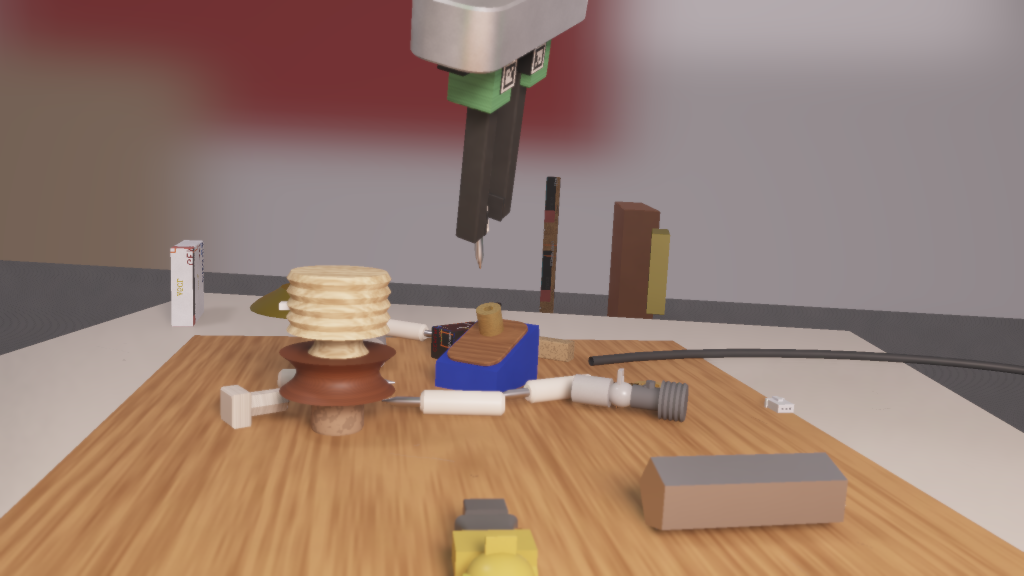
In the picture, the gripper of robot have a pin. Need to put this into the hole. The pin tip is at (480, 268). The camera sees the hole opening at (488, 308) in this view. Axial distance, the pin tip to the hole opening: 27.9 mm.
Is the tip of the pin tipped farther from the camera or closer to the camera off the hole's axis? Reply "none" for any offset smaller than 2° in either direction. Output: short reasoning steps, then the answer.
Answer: Tip at (480, 268)
10 mm back along its center line: (479, 252)
If it were straight, that would be at (477, 254)
The difference has a component of 2.3 px farther from the camera
At about 0.66 px/mm, that's 2.3 / 0.66 = 3.5 mm
Its rear end leans asin(3.5 / 10) = 20° that way, so its tip points closer to the camera
=> closer

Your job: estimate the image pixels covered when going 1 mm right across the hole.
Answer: 1.6

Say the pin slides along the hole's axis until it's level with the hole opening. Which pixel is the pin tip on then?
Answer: (486, 308)

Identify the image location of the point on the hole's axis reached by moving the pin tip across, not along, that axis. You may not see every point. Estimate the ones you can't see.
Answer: (482, 269)
